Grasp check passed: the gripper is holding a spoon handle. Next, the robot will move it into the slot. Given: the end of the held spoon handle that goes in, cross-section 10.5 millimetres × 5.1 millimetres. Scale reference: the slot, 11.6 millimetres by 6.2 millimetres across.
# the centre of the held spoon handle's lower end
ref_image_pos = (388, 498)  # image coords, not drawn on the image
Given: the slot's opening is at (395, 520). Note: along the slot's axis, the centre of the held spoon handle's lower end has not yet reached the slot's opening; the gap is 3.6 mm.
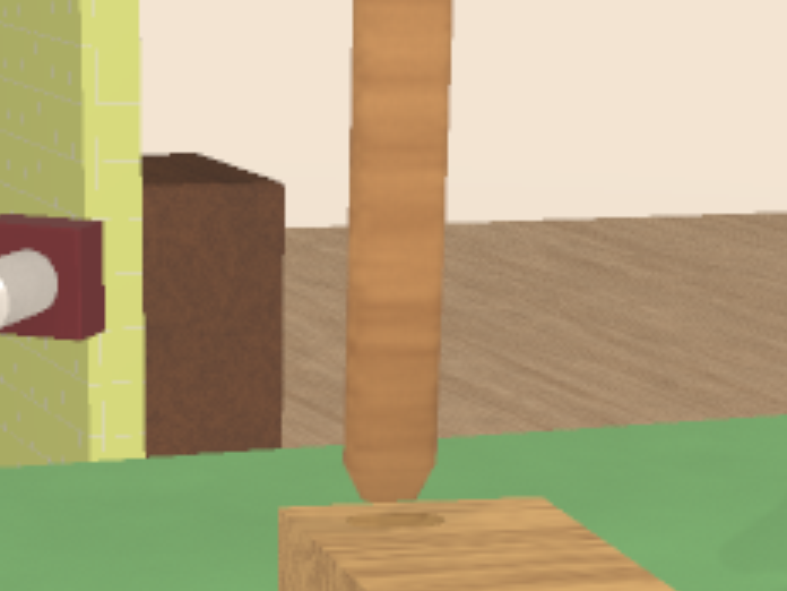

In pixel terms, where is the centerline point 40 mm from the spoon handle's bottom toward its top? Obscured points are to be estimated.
(399, 114)
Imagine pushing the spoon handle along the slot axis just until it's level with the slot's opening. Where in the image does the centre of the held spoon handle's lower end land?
(387, 530)
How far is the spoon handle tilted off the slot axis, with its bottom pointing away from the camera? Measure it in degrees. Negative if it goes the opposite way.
0.0
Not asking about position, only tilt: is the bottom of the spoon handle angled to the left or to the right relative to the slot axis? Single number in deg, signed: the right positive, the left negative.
0.0
